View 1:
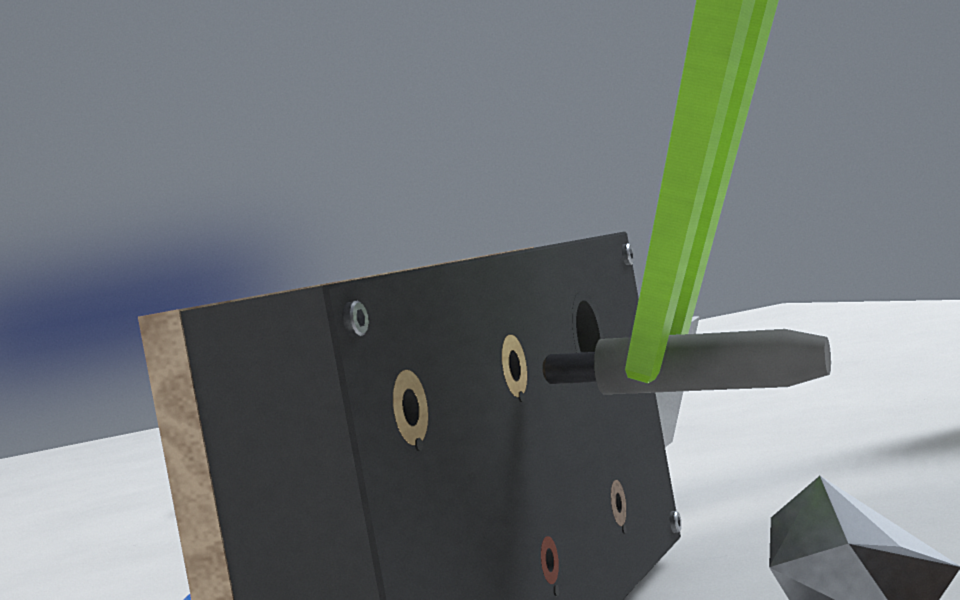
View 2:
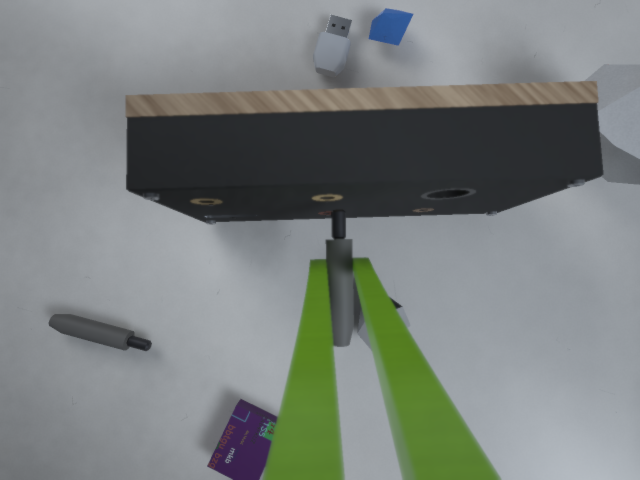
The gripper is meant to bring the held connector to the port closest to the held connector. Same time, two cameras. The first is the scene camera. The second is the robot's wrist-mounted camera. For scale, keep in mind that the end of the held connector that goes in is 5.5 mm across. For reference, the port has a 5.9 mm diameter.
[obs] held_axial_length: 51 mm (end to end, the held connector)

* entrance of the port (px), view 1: (514, 365)
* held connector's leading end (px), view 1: (546, 369)
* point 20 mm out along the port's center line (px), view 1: (618, 350)
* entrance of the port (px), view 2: (327, 197)
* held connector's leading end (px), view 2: (338, 210)
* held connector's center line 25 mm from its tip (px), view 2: (339, 276)
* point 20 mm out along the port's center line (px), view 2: (329, 251)
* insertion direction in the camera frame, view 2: [-0.03, -1.00, 0.08]
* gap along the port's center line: 4.4 mm
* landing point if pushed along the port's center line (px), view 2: (338, 198)
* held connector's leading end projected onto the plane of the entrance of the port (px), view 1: (523, 372)
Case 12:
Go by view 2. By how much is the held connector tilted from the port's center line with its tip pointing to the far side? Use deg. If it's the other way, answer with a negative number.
-5
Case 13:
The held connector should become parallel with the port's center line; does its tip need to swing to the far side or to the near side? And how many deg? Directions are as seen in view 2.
5 degrees to the far side
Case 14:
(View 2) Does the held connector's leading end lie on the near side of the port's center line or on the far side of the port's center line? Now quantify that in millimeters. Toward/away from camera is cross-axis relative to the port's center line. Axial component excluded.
1.9 mm to the far side
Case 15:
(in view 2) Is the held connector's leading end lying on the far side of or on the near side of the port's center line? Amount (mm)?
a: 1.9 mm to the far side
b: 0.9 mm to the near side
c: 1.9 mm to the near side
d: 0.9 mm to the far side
a
